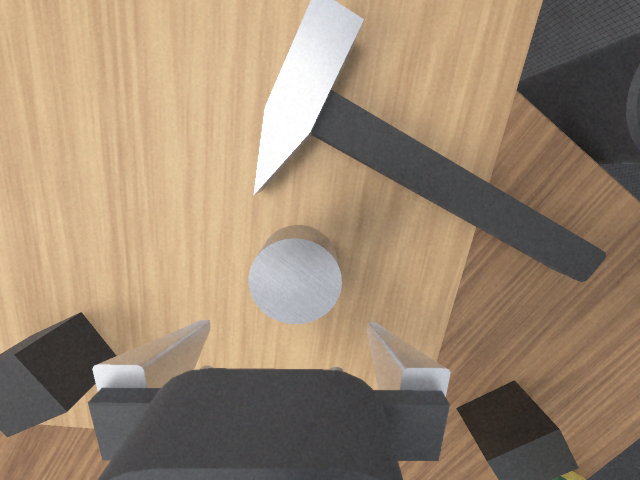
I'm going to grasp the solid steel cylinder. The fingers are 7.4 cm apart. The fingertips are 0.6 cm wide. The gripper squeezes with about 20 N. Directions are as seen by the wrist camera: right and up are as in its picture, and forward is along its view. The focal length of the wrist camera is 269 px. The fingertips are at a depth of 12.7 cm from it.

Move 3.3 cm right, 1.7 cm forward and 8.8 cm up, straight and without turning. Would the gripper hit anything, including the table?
No
